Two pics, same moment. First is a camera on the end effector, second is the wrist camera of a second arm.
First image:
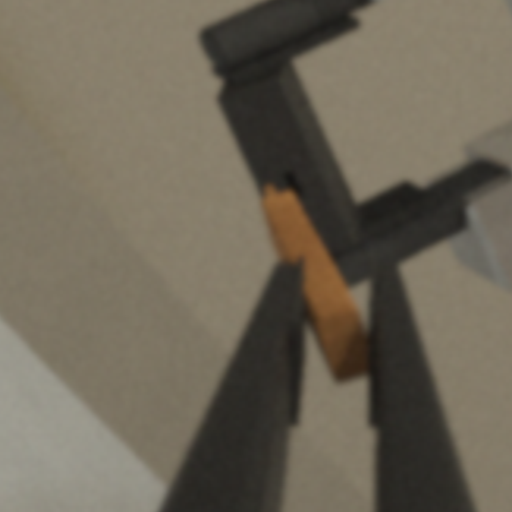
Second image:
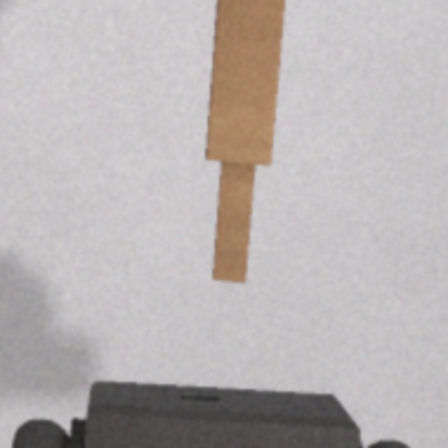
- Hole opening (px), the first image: [292, 185]
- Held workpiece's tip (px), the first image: [271, 198]
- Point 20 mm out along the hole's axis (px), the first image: [284, 226]
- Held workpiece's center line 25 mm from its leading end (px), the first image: [291, 238]
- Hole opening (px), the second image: [200, 397]
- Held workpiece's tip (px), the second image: [229, 280]
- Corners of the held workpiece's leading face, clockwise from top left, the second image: [212, 276], [246, 280], [245, 284], [211, 280]
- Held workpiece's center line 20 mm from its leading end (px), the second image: [242, 111]
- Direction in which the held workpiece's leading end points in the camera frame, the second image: [-0.05, 0.99, 0.16]
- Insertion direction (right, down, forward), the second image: [-0.05, 1.00, -0.04]
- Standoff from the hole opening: 13 mm
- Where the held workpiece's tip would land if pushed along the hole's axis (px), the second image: [223, 395]
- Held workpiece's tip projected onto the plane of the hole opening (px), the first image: [277, 172]
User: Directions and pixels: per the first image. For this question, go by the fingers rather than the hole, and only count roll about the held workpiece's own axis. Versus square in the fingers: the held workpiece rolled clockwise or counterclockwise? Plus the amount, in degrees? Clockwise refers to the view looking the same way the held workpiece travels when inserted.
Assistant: Hard to tell from this view: probably between 4 deg counterclockwise and 33 deg counterclockwise. I'd look again from closer, or from another side.
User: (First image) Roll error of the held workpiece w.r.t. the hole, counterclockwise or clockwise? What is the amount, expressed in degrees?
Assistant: Can't tell exactly from this view: probably between 15 deg clockwise and 14 deg counterclockwise. I'd look again from closer, or from another side.
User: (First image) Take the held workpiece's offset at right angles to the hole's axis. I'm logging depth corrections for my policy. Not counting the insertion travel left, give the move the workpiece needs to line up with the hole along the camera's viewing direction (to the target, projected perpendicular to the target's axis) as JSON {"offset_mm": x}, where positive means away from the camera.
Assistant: {"offset_mm": 2}
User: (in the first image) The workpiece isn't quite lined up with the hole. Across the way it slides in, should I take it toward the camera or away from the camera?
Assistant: away
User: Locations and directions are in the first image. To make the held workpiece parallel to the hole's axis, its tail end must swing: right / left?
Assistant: Left
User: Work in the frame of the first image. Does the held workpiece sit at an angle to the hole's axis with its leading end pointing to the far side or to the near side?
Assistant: Far side
